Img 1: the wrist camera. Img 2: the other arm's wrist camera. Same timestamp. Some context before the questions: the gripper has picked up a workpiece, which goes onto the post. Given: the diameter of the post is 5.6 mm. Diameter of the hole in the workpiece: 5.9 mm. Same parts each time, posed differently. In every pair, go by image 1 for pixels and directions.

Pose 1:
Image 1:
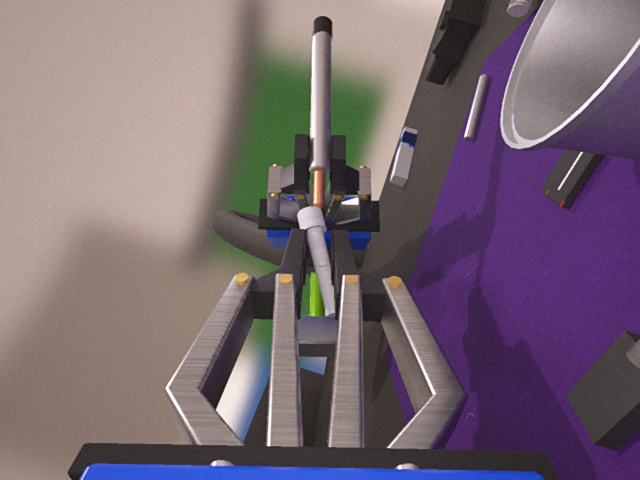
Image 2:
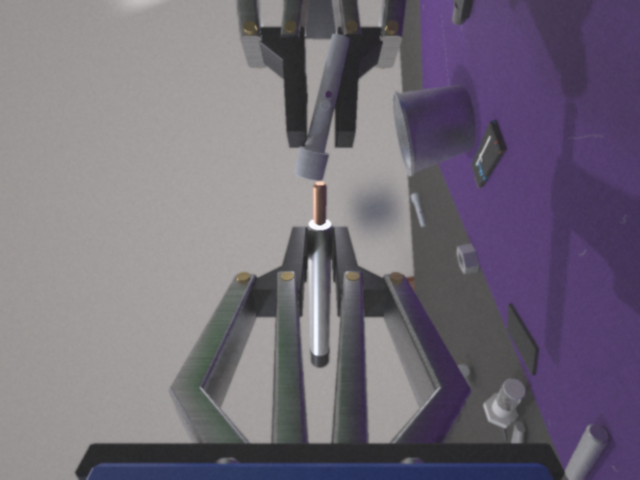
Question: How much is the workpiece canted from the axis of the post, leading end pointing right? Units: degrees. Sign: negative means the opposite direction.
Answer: -14
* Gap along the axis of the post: 2.9 mm

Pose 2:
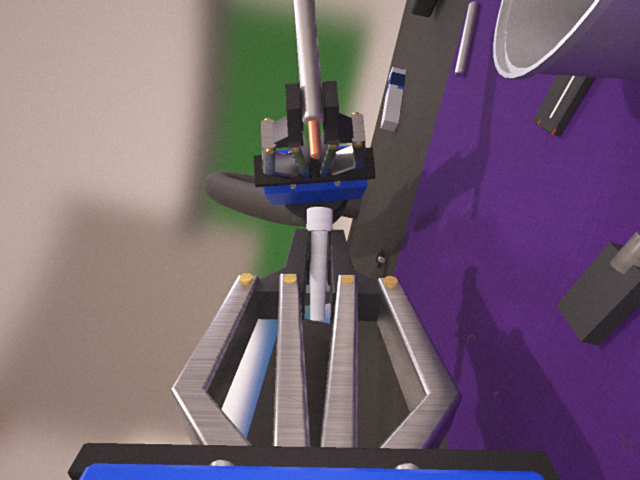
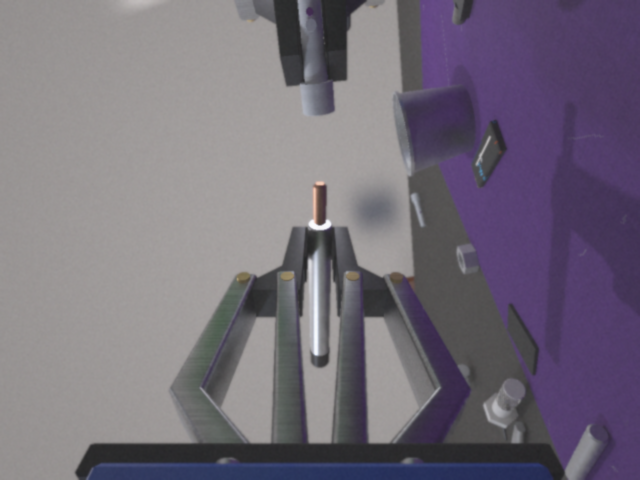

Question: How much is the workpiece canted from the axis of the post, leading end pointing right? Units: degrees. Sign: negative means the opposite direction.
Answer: 5
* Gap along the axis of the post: 26.3 mm

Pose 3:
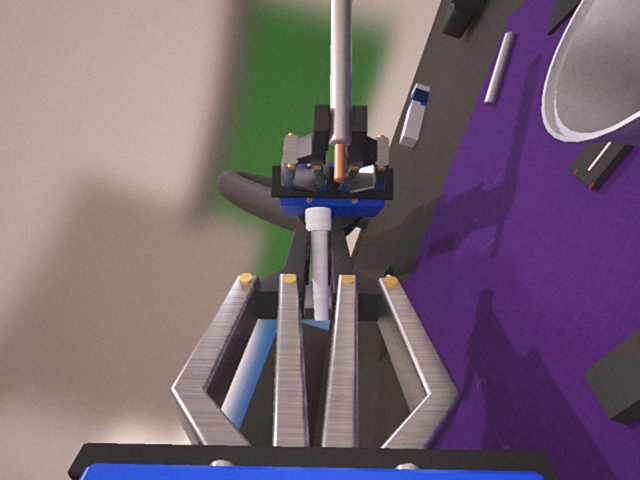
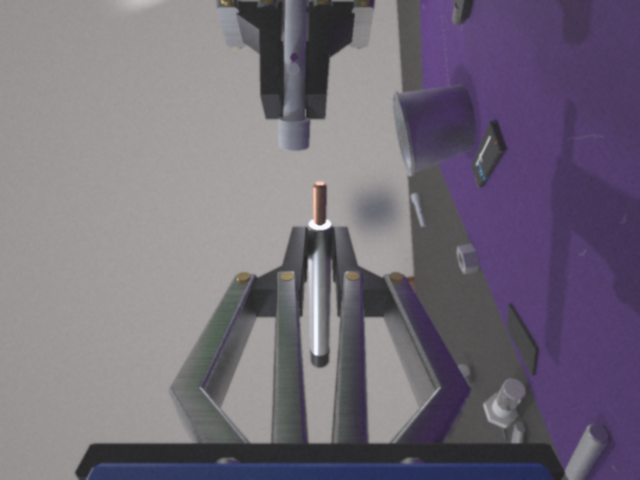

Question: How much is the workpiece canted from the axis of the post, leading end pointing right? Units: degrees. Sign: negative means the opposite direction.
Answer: -3
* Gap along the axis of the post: 14.2 mm

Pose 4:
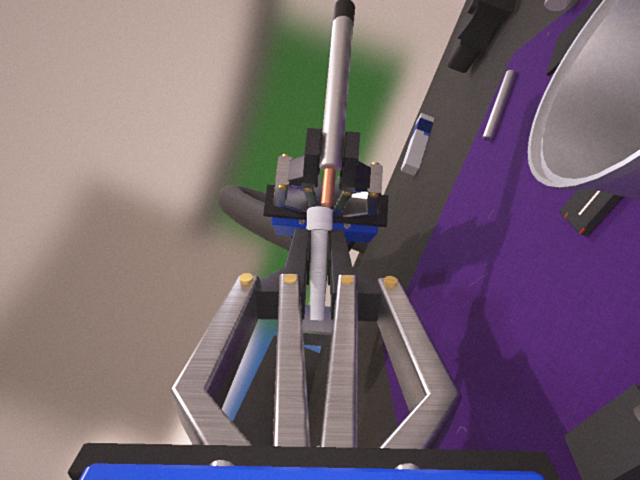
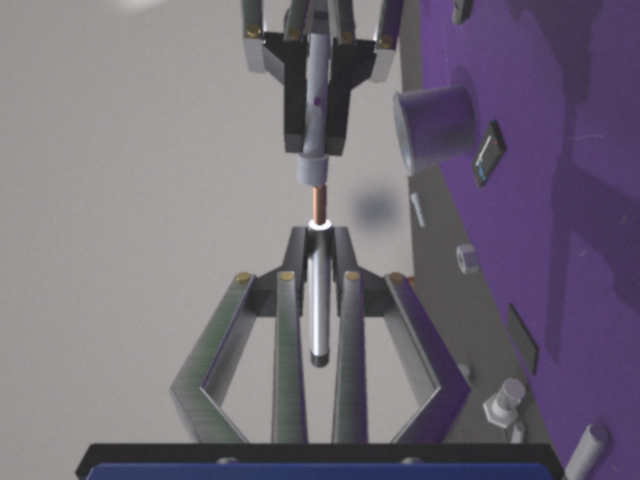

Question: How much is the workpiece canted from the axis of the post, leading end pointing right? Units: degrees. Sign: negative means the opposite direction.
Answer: -4
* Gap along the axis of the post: 1.6 mm

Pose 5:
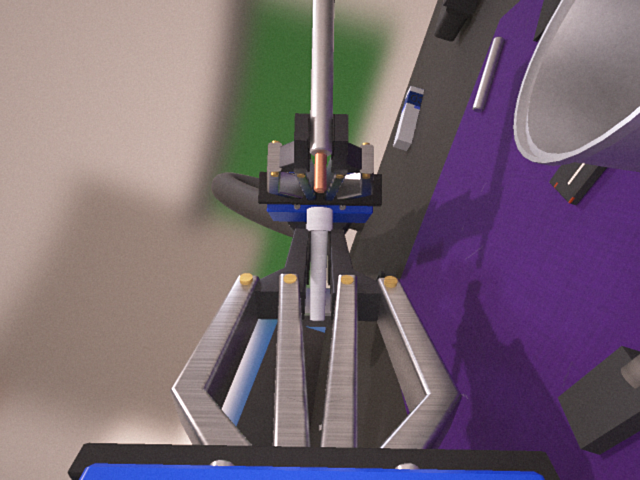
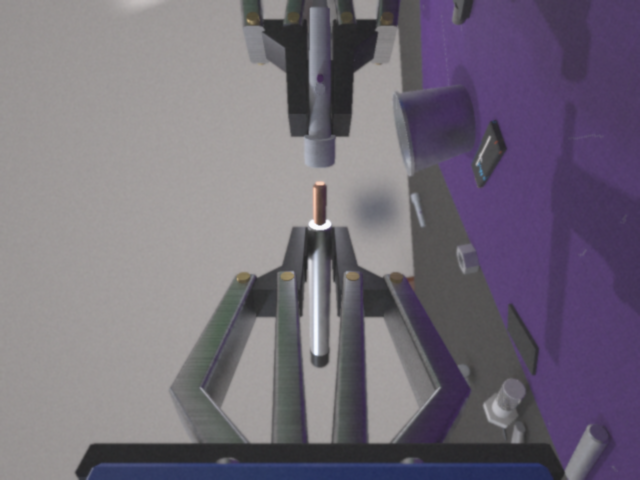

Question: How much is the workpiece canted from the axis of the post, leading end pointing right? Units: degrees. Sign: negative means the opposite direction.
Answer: 0
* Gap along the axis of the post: 8.4 mm
